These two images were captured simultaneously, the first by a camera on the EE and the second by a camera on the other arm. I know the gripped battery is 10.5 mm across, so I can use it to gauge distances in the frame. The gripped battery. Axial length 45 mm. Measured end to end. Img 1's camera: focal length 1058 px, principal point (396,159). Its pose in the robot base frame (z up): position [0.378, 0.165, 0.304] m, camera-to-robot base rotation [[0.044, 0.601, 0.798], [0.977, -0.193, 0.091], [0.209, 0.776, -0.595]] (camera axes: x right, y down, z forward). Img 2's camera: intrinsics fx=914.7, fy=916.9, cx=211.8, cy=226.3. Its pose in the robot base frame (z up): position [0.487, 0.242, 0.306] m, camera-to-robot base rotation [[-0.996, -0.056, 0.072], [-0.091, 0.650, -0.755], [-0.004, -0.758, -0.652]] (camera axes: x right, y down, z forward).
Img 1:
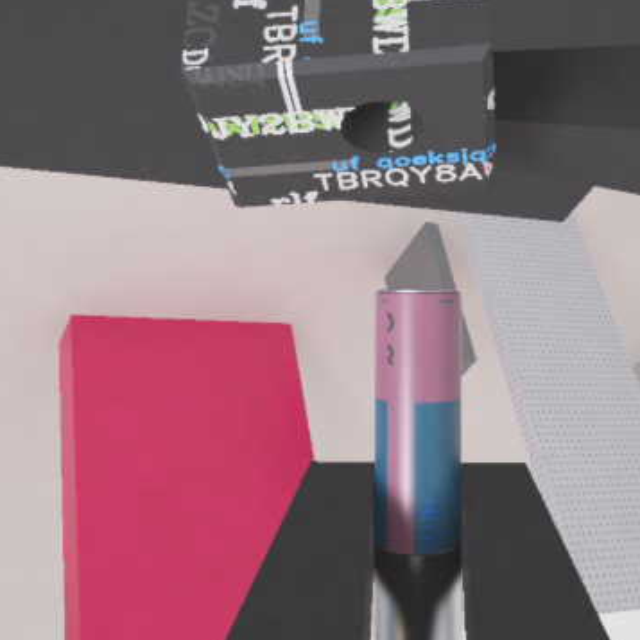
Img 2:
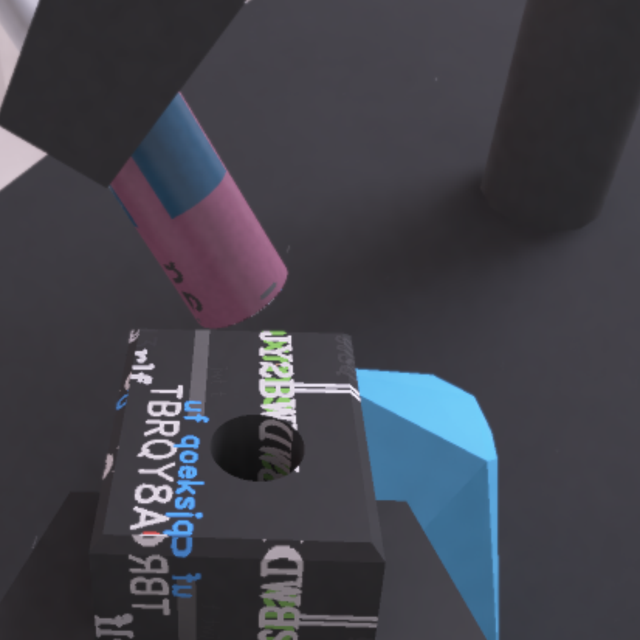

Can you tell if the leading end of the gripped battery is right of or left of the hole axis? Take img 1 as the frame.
Right

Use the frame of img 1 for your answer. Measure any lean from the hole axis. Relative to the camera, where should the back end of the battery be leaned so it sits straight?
Toward the camera

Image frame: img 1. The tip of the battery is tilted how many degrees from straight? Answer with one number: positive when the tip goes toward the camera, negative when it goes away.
+30°

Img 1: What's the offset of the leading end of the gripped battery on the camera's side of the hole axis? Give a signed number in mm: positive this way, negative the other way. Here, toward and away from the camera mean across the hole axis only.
-1.7

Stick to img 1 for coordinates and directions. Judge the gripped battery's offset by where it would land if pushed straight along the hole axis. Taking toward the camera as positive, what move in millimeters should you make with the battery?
1.7 mm
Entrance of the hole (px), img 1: (381,127)
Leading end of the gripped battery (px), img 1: (418,289)
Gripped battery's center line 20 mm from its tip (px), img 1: (417,457)
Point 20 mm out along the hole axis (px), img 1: (384,256)
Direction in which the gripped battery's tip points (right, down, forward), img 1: [0.00, -0.99, 0.10]
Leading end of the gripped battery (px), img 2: (243,296)
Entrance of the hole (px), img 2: (257,446)
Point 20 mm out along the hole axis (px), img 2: (261,307)
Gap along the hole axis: 23.9 mm
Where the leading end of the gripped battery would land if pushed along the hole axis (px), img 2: (239,469)
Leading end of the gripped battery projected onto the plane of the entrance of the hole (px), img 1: (411,134)
